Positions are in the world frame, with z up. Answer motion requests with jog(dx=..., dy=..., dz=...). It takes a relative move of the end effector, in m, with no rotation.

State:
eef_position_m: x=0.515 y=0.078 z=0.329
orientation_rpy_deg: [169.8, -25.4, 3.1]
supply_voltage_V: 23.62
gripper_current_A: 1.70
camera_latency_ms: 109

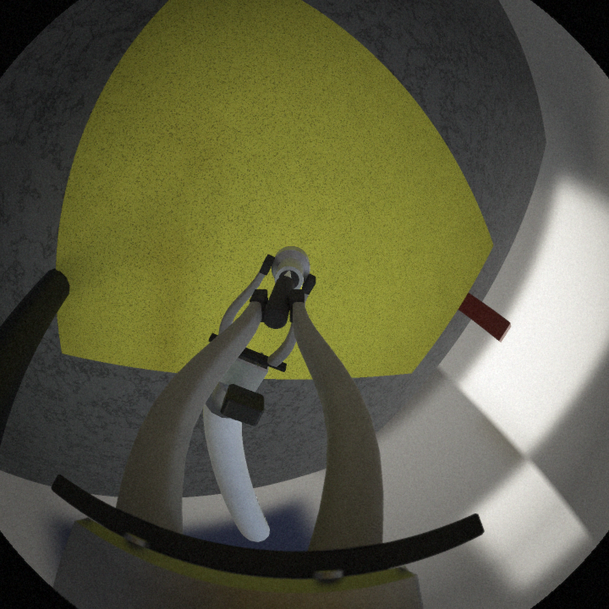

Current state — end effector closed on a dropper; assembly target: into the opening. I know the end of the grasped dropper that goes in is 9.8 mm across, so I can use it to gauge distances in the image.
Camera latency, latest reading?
109 ms

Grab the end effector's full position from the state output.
x=0.515 y=0.078 z=0.329
